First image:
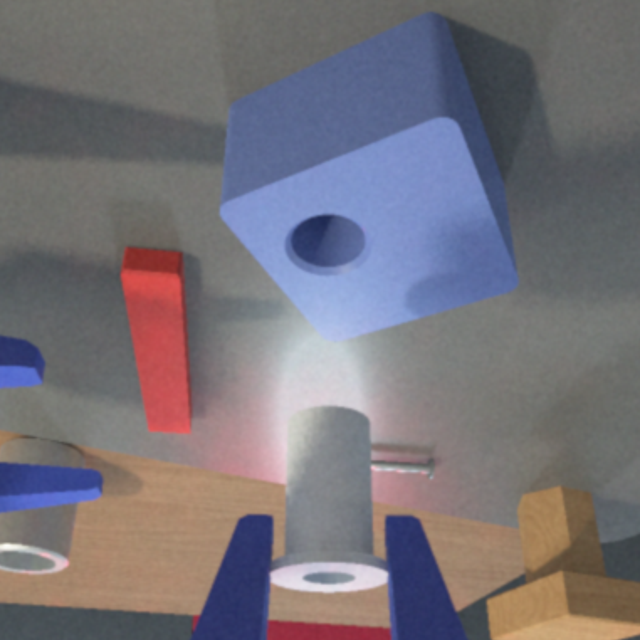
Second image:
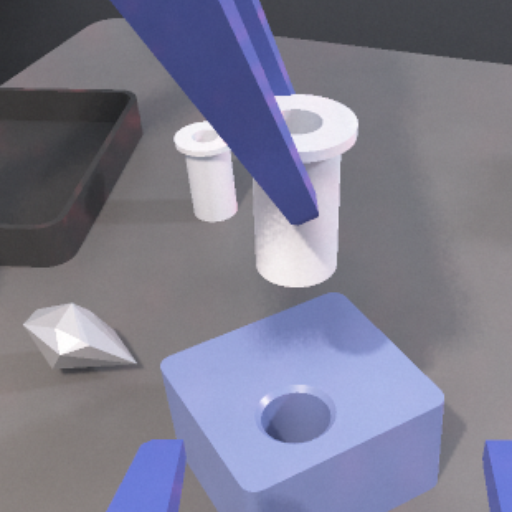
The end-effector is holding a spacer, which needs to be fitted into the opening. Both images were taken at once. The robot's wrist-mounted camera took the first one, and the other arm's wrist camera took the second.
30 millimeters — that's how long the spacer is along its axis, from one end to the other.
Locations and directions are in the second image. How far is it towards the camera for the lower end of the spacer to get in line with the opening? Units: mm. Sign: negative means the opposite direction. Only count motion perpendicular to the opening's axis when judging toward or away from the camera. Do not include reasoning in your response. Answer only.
0.1

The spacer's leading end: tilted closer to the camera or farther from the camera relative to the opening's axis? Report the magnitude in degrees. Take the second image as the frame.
0.0 deg

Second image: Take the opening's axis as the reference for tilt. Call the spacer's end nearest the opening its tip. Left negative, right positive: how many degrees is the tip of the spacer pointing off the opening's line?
-3.2°

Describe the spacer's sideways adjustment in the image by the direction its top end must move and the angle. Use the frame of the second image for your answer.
Left, 3.2°

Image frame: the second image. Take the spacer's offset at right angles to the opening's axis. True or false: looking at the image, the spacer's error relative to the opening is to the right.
True

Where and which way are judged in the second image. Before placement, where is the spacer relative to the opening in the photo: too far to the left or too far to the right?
It's too far to the right.
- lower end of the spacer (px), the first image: [328, 424]
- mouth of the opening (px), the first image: [328, 246]
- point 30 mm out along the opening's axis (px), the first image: [328, 363]
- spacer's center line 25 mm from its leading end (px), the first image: [329, 551]
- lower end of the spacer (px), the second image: [296, 262]
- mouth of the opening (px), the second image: [295, 413]
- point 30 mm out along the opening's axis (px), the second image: [287, 312]
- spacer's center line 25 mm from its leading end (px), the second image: [296, 147]
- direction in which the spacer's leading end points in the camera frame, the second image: [-0.02, 0.74, 0.67]
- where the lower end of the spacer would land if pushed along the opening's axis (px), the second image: [307, 412]
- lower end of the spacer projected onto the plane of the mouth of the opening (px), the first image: [328, 255]

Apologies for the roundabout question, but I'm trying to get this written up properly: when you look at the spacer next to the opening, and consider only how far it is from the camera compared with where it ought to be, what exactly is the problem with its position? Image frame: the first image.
It's too far from the camera

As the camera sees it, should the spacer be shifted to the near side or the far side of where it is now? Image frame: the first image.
the near side

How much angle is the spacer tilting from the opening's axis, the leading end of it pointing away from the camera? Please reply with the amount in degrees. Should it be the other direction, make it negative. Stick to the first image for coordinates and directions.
-3.2
